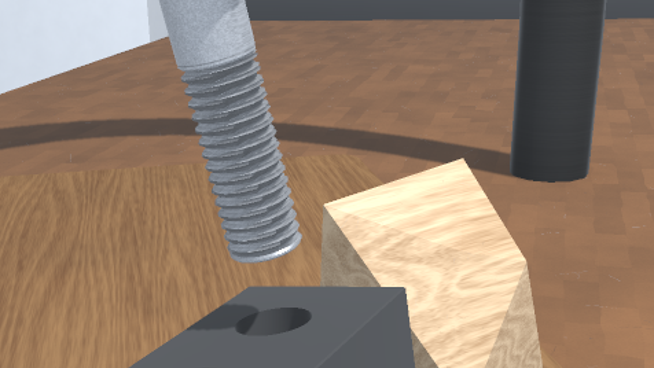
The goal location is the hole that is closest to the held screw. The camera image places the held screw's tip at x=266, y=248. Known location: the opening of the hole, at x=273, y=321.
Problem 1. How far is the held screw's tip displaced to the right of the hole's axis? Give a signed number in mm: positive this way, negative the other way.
1.2
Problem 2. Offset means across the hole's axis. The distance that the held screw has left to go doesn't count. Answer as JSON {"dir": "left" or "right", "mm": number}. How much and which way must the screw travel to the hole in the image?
{"dir": "left", "mm": 1.2}
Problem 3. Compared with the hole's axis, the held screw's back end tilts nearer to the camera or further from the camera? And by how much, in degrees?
6.3° nearer
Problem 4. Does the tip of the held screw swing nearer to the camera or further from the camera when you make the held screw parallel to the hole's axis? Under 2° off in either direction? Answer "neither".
Nearer
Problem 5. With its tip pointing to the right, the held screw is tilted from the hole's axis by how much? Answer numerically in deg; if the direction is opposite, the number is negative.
4.5
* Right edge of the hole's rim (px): x=311, y=314
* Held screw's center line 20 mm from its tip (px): x=242, y=157
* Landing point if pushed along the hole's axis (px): x=278, y=320
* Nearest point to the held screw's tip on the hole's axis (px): x=260, y=249
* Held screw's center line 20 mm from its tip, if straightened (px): x=249, y=153
